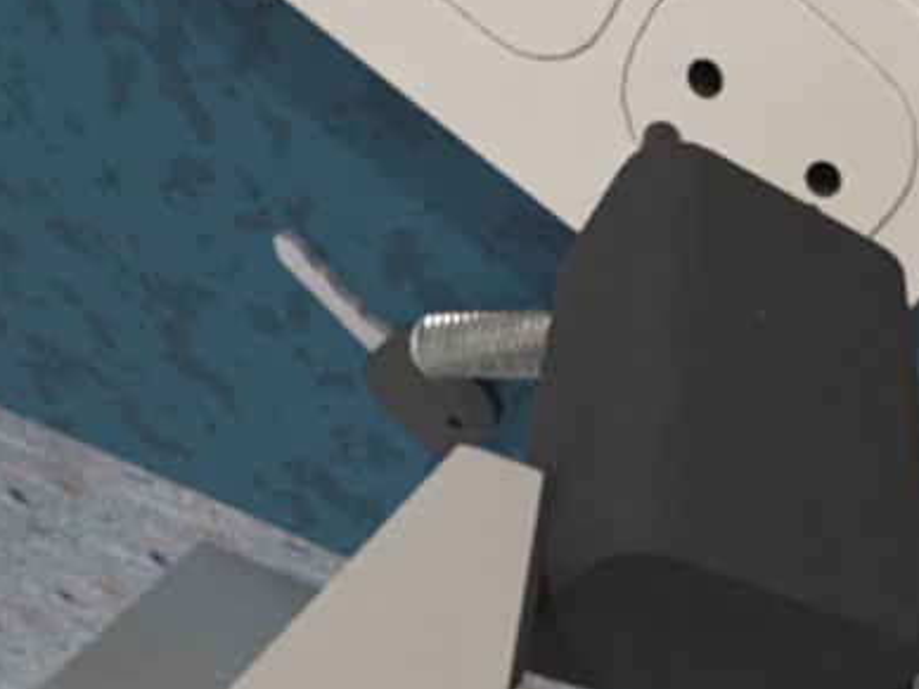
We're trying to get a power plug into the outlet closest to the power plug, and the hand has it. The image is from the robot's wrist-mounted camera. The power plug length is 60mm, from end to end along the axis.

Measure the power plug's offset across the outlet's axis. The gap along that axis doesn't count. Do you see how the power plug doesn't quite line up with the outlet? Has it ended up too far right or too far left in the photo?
It's ended up too far right.
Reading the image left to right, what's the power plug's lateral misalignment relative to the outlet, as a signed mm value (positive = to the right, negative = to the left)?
+2.0 mm
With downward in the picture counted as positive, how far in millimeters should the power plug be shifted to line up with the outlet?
+0.8 mm
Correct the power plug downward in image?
Yes
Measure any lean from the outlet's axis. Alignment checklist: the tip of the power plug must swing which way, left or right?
right
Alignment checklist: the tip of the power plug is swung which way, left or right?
left
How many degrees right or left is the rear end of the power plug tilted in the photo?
18° right.
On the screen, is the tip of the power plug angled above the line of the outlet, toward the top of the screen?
Yes
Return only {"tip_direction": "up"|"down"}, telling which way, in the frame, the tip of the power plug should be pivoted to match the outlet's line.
{"tip_direction": "down"}
